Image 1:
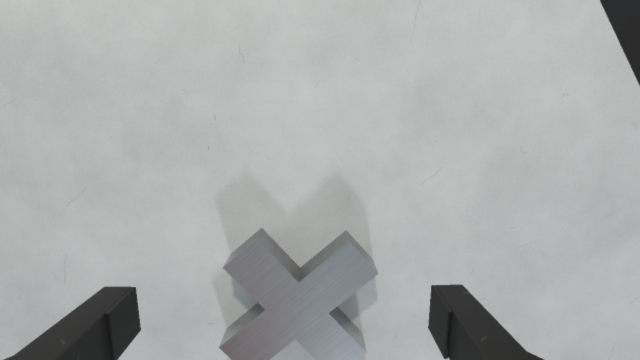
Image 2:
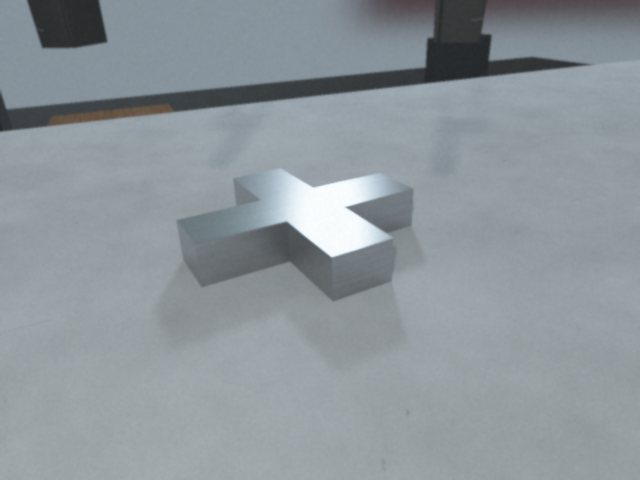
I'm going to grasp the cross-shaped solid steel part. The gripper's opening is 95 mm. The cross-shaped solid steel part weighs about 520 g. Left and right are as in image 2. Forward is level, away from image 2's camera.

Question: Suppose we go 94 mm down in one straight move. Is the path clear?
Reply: No.
